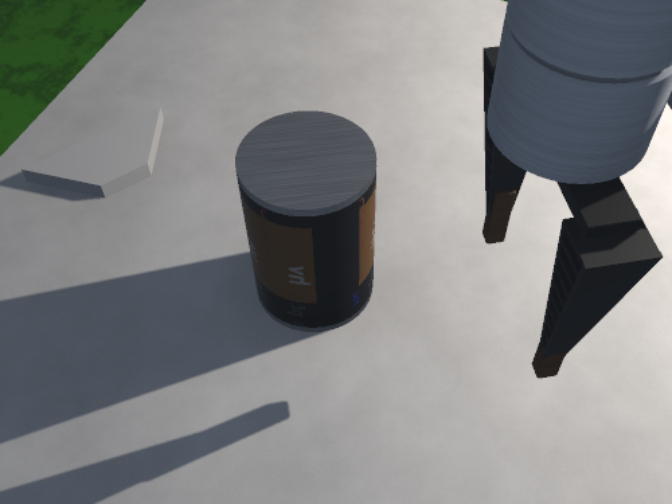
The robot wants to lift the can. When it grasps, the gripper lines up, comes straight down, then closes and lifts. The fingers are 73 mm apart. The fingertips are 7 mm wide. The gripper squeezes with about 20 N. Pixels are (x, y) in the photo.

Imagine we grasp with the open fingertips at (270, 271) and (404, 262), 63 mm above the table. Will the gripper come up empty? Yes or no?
Yes
